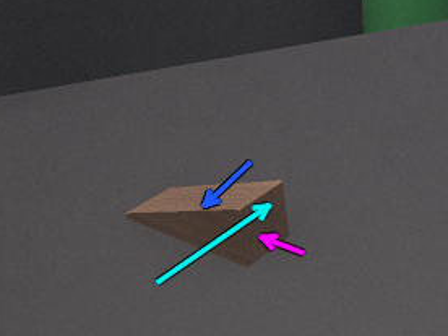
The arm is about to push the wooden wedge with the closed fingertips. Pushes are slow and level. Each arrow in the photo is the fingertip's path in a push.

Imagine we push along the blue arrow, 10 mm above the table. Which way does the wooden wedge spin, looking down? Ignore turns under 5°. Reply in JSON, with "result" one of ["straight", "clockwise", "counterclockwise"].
{"result": "counterclockwise"}
